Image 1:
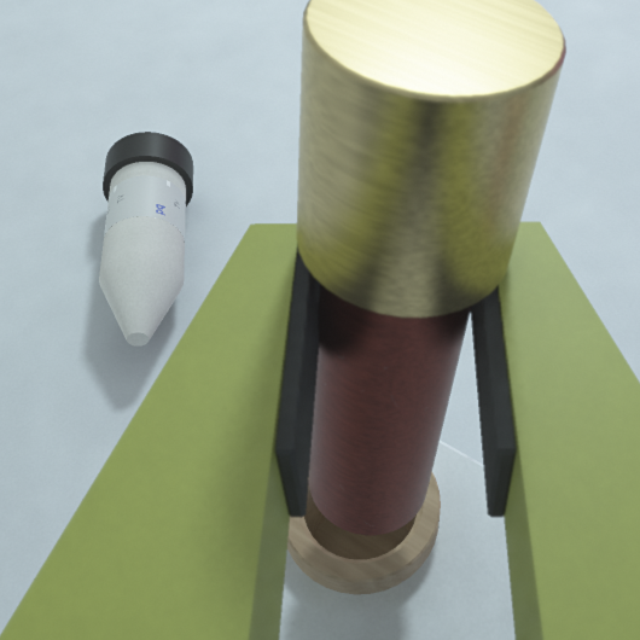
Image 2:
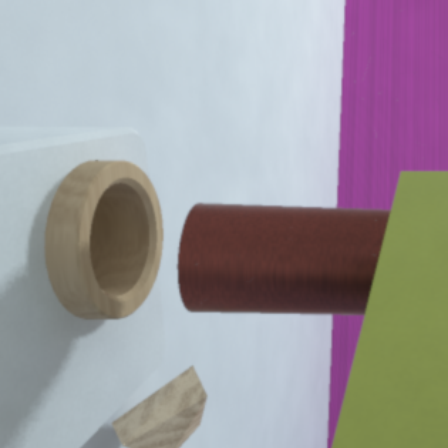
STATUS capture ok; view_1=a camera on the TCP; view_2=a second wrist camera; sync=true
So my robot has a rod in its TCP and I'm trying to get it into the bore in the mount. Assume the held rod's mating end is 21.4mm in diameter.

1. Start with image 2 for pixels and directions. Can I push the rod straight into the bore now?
No. Tilt the rod's back end 5° toward the viewer, pivoting on its tip. Shift the rod 3.5 mm toward the top of the picture and 0.7 mm away from the viewer. Then slide it straight in.
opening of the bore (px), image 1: [360, 499]
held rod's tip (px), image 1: [368, 478]
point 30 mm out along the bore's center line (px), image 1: [357, 415]
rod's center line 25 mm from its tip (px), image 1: [380, 395]
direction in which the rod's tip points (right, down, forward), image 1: [-0.09, 0.75, 0.66]
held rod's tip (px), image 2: [197, 257]
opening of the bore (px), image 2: [126, 239]
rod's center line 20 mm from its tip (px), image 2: [300, 259]
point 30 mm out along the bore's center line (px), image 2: [277, 239]
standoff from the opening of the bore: 14.4 mm
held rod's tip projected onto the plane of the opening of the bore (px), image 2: [124, 256]
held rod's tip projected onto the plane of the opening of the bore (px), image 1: [369, 515]
